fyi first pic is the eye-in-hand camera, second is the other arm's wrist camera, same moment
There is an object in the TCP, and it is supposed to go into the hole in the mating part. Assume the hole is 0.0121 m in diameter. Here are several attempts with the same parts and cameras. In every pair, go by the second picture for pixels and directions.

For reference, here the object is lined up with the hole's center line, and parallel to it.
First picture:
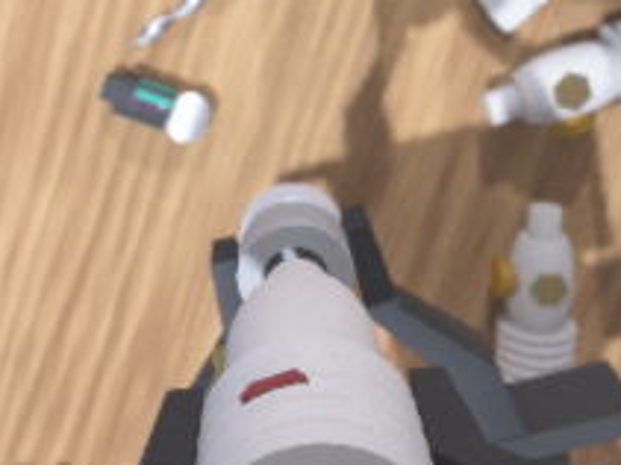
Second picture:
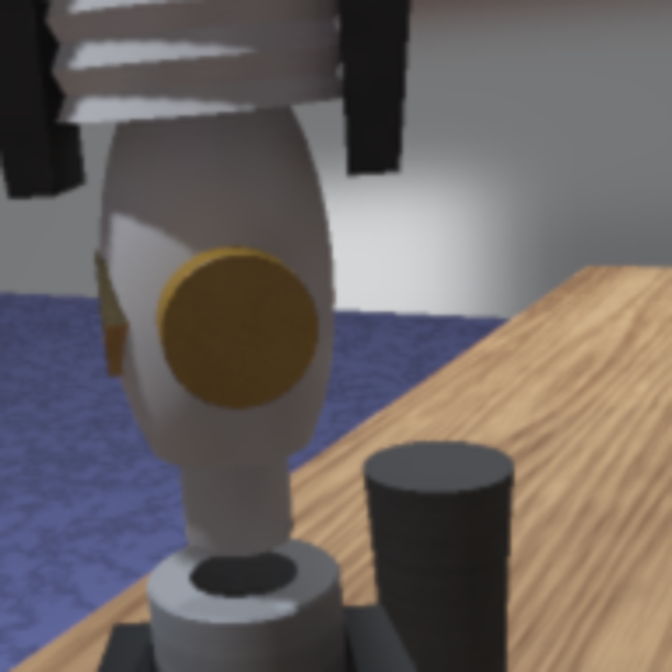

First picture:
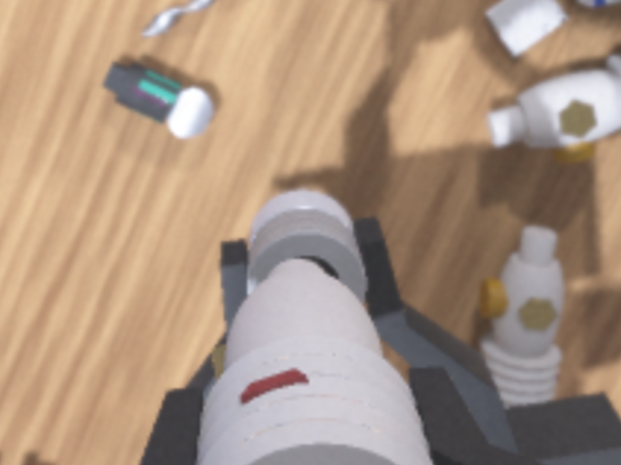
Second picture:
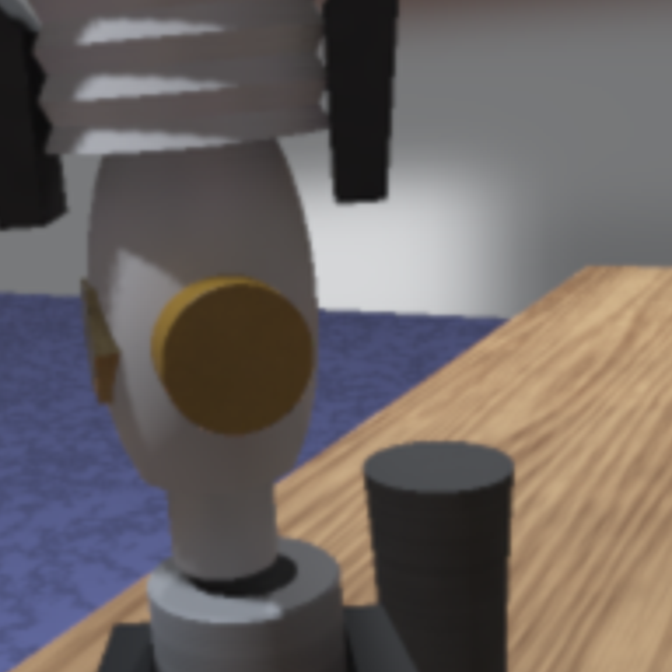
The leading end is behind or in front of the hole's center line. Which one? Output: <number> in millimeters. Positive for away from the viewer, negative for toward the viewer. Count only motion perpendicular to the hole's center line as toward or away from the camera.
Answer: 1
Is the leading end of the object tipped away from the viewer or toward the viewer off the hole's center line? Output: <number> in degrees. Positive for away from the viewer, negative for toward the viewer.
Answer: 0.0

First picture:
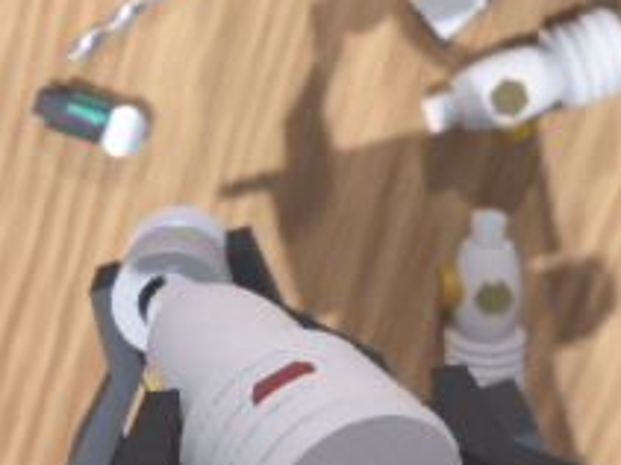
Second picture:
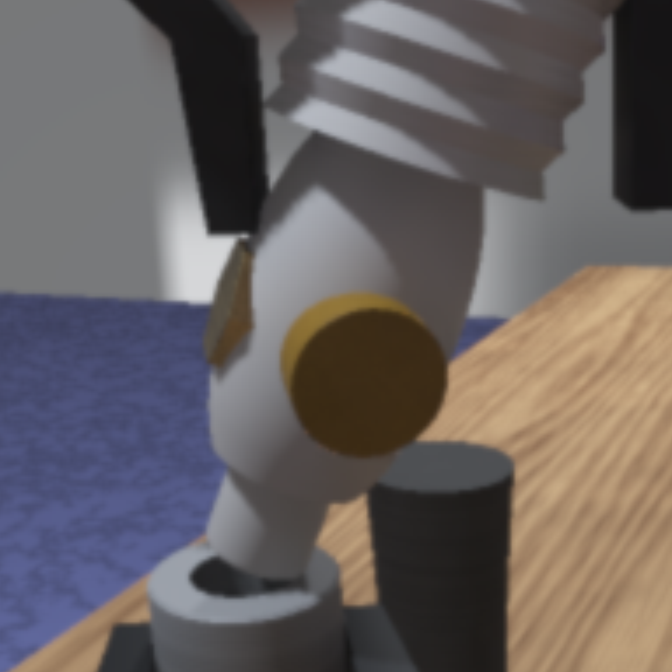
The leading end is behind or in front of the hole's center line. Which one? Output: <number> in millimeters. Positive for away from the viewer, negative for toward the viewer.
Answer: 0
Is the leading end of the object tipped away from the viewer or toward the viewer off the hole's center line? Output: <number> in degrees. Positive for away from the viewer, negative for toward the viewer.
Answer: 3.1

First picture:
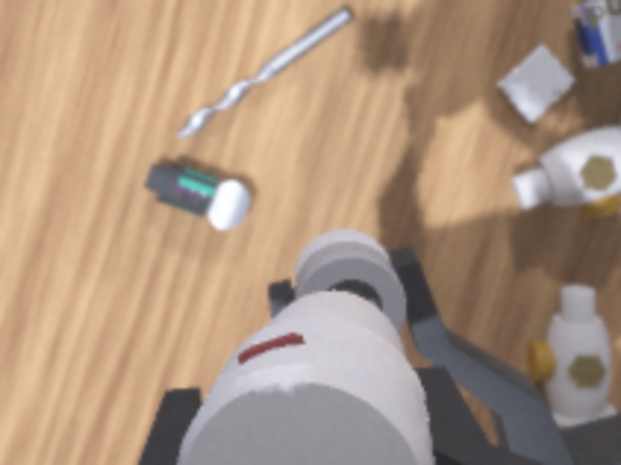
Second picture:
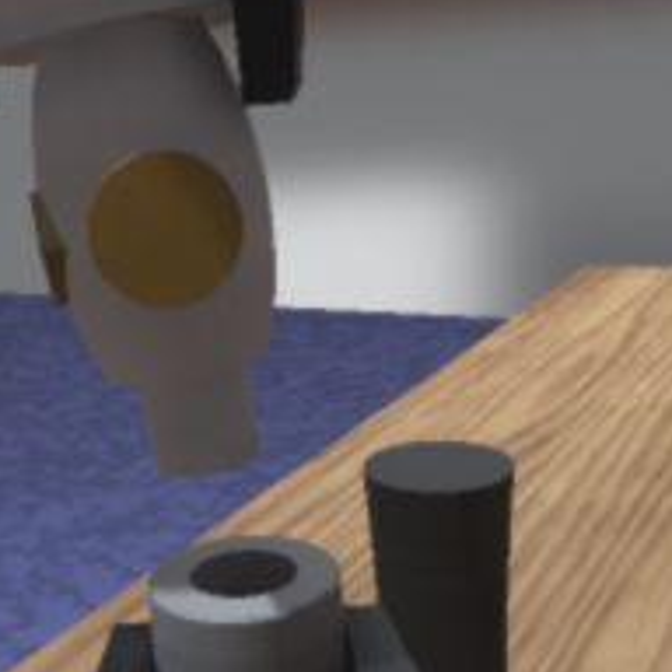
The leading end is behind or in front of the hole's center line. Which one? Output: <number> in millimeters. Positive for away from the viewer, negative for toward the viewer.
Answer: 2
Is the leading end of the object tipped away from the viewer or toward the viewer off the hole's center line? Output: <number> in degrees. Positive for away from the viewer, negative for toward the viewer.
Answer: -4.2

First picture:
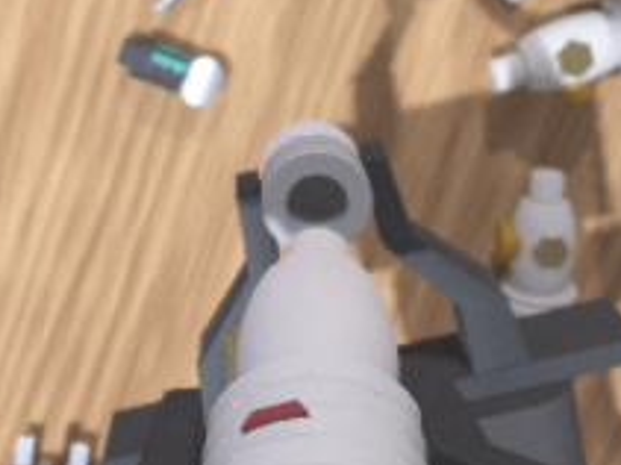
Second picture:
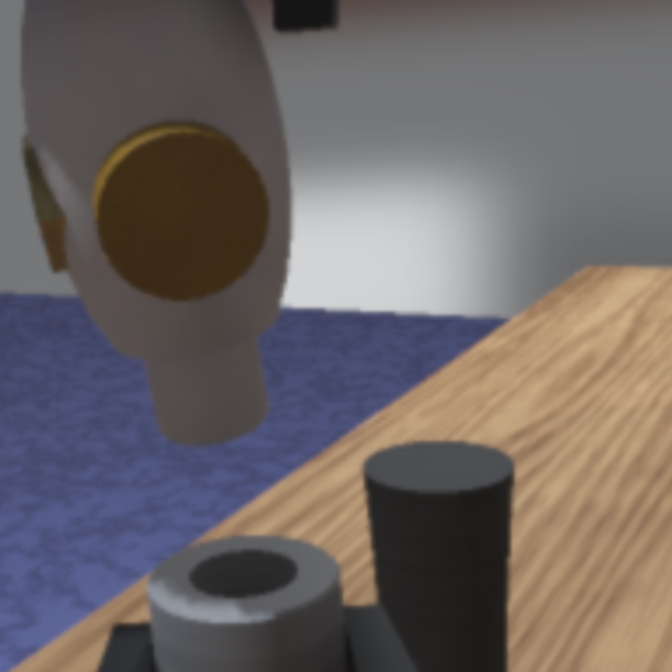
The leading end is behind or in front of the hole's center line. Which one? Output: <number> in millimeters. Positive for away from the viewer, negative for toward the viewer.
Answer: -2
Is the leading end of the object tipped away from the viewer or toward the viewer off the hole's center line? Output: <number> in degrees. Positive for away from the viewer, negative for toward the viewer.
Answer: 8.7

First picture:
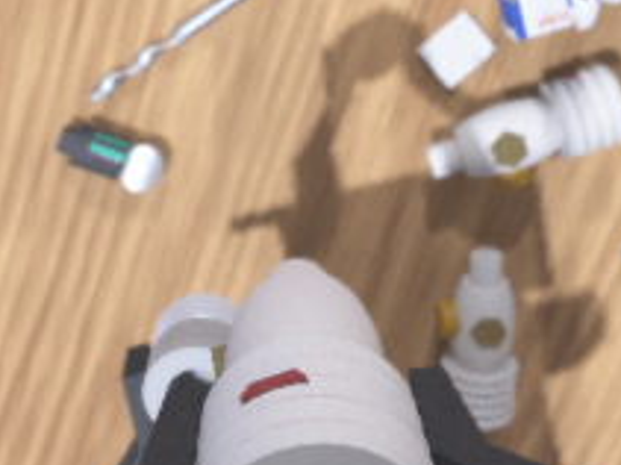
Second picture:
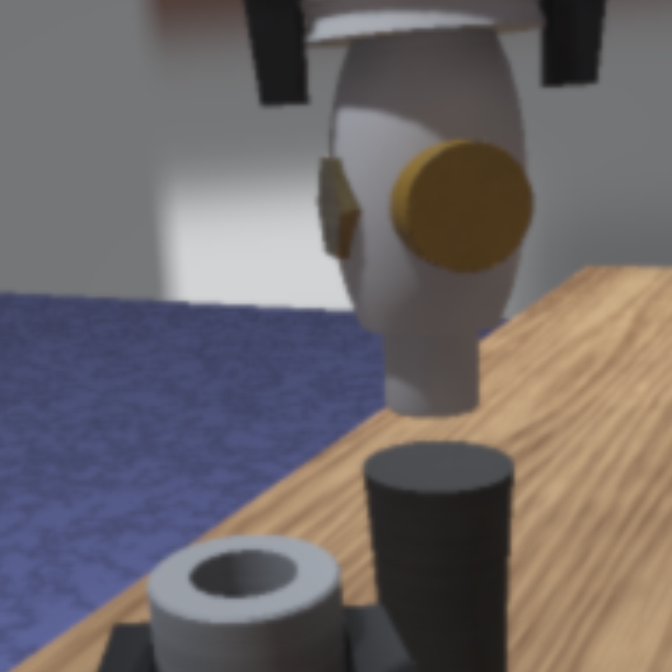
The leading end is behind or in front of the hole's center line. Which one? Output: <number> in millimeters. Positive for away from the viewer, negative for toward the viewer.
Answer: 25
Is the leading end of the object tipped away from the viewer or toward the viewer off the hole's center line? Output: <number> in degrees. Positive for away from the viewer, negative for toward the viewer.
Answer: -2.4
